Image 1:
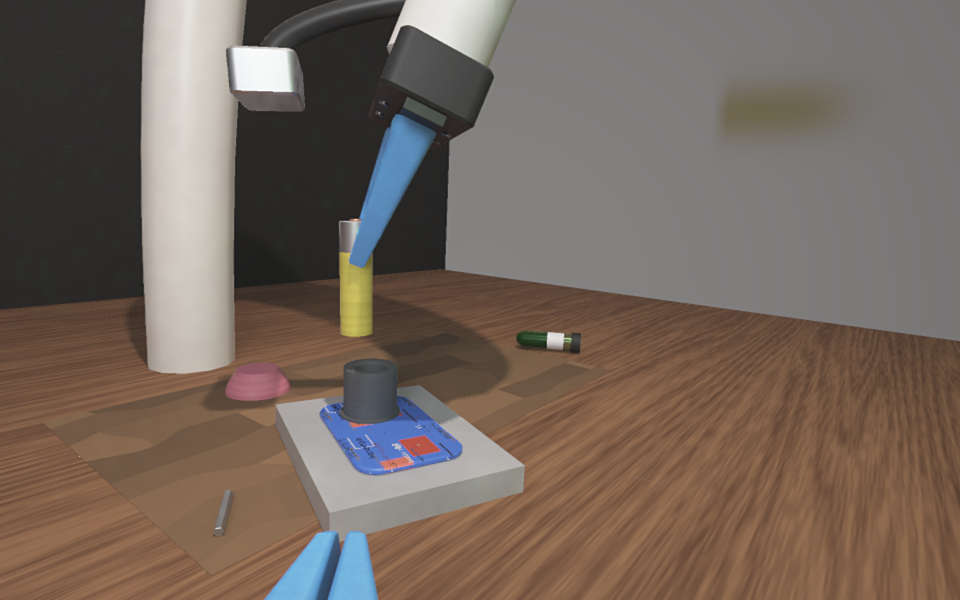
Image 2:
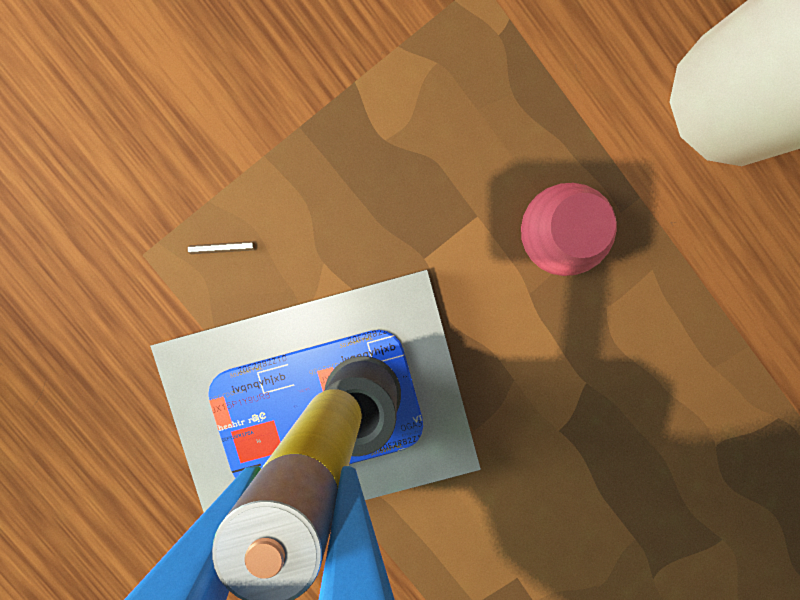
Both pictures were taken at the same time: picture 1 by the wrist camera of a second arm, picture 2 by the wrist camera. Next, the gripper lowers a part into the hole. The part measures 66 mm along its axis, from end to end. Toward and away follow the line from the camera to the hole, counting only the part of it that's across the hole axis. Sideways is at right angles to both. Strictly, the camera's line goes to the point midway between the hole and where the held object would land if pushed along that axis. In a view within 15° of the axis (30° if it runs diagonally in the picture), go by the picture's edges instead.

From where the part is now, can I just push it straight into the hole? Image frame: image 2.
Not yet. Shift the part 7 mm right and 6 mm to the far side. Then guide it straight in.
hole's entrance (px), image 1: (370, 365)
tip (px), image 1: (356, 333)
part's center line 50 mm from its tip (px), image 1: (355, 247)
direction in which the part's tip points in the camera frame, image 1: [-0.03, 0.98, 0.17]
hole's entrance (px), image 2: (355, 417)
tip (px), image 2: (334, 415)
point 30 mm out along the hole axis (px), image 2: (344, 452)
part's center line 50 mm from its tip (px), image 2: (292, 502)
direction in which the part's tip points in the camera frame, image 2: [0.00, -0.05, 1.00]
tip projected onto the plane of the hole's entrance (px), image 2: (343, 395)
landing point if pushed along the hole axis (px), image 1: (356, 368)

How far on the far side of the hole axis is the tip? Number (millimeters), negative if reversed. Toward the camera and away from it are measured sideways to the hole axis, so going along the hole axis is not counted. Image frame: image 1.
-5

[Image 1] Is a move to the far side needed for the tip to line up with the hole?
yes

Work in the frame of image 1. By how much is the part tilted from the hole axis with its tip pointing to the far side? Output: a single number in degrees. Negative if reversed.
0.0

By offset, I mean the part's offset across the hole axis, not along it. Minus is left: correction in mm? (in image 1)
8 mm
